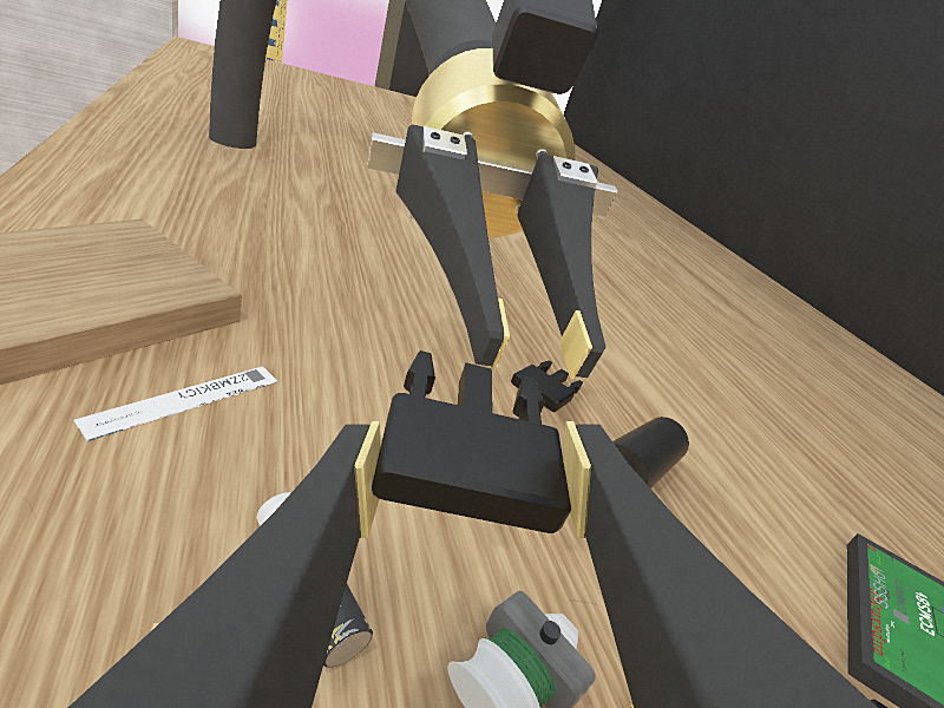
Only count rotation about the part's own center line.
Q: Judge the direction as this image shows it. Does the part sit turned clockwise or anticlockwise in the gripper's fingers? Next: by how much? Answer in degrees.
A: Clockwise, 16°

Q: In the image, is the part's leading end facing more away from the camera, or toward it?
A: Away

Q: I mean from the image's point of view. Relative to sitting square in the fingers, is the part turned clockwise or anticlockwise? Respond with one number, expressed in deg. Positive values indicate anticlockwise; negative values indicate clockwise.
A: -16

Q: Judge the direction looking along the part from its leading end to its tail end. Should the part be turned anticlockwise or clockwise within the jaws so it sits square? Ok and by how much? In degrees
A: Clockwise, 16°

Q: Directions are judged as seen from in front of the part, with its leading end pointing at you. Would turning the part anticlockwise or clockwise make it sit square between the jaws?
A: Clockwise
